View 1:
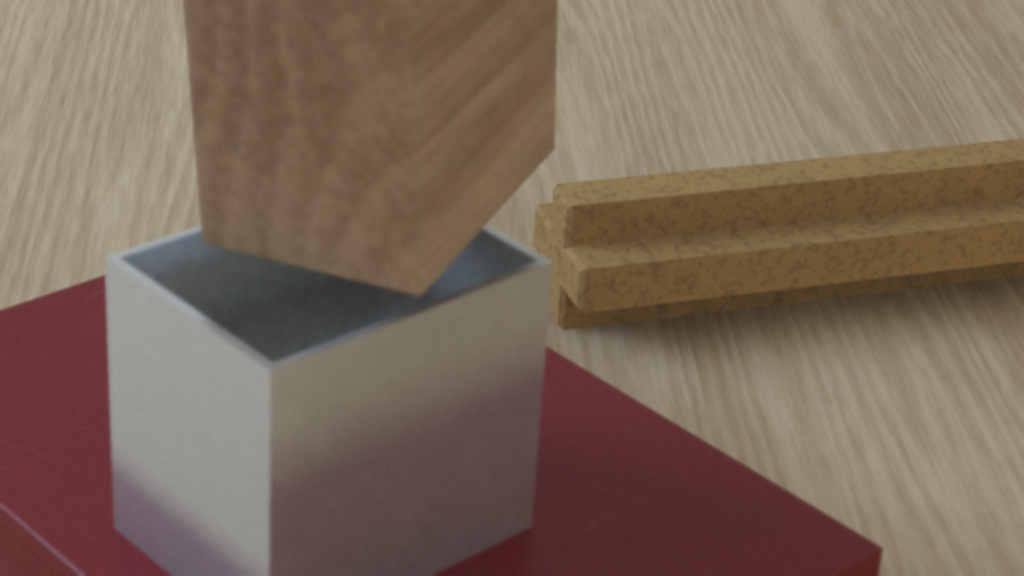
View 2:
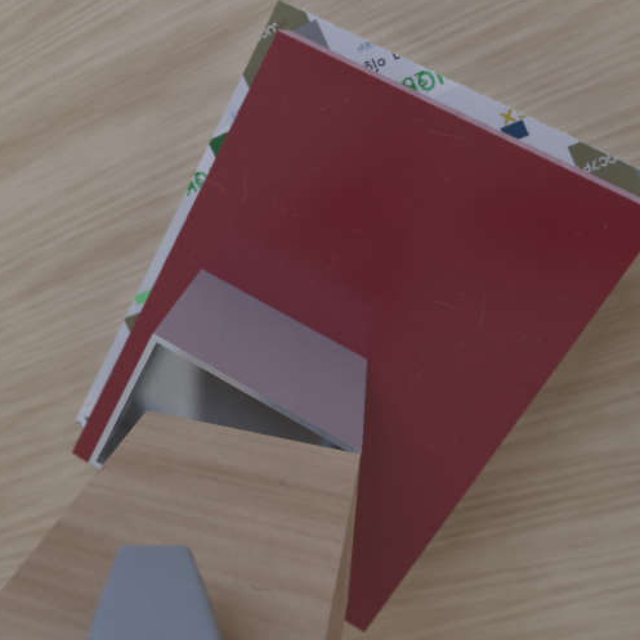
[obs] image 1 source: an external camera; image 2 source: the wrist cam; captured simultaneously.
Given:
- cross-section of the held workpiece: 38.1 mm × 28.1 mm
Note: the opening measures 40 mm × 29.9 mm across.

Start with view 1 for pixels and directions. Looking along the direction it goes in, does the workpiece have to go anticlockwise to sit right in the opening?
No
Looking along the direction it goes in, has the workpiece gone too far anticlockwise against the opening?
Yes
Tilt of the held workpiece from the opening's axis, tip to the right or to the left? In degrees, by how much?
Right, 3°
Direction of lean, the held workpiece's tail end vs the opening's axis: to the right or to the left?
Left
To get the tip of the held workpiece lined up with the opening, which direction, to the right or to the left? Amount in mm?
Left, 6.3 mm
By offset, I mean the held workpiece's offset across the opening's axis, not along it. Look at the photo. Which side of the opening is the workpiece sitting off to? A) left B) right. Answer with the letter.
B
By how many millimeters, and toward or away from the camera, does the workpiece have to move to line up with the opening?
4.3 mm toward the camera.
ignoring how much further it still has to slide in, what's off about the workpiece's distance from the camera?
it's too far
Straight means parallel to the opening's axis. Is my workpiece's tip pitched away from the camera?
Yes.
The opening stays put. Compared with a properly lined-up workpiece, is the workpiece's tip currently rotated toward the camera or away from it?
The tip is rotated 2° away from the camera.
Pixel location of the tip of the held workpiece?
(385, 196)
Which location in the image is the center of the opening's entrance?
(331, 258)
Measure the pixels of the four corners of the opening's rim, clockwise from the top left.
(119, 257), (380, 171), (538, 260), (273, 362)
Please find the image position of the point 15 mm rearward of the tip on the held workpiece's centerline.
(382, 84)
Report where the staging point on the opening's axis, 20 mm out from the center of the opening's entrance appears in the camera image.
(334, 106)
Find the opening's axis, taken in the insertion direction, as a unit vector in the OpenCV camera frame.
[-0.06, 0.87, 0.49]
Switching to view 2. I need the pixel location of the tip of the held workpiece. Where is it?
(244, 501)
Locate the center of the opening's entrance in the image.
(216, 457)
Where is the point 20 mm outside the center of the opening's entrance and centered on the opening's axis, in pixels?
(190, 523)
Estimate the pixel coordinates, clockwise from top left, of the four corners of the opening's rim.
(156, 341), (351, 453), (275, 571), (96, 461)
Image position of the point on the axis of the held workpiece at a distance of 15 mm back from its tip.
(222, 553)
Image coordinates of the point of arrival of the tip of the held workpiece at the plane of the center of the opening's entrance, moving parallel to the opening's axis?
(250, 481)
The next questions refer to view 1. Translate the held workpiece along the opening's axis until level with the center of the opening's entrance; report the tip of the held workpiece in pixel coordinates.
(383, 243)
